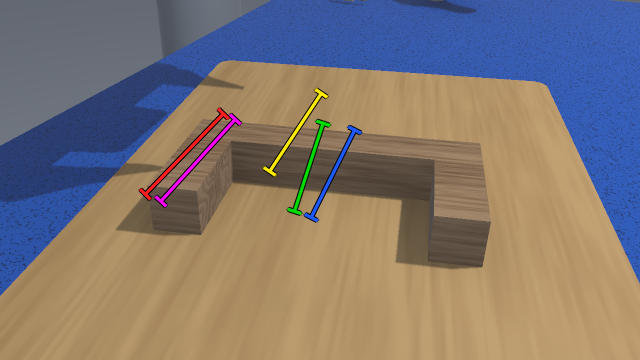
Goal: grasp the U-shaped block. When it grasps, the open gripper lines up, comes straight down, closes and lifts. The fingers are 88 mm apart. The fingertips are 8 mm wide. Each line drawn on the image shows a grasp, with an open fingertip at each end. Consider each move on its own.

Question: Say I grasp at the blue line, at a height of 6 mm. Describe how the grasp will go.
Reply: It's held firmly, and lifts cleanly.

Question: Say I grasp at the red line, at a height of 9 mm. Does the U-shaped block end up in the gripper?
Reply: No

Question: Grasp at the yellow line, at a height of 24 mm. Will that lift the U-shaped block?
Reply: No.

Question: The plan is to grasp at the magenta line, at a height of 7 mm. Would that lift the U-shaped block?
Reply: No.
